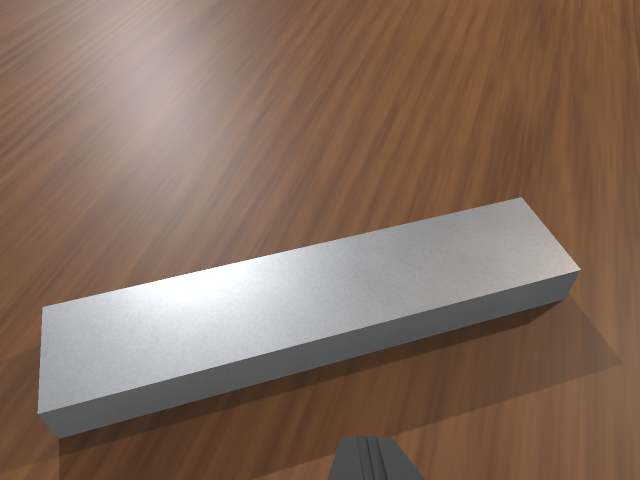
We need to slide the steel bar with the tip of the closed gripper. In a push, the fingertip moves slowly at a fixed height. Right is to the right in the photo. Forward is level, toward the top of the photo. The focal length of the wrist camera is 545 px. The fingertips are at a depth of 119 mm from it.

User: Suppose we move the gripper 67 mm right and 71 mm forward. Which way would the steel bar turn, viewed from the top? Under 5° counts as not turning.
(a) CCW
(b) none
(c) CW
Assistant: a

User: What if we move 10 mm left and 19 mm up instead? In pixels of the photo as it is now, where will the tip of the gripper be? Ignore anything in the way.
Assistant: (317, 412)
